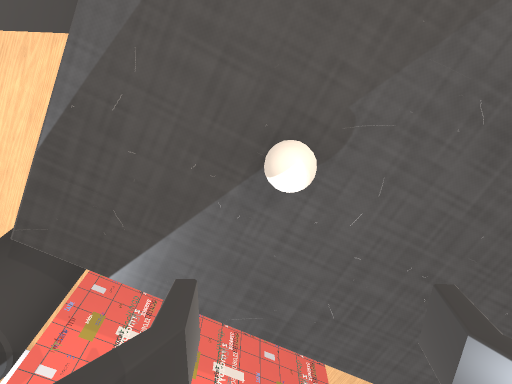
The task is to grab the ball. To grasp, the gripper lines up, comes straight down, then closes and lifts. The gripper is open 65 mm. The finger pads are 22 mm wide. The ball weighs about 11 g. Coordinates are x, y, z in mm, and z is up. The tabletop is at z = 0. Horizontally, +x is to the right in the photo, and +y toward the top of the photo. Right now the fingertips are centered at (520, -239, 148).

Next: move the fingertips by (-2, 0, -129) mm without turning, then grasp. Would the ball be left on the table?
No
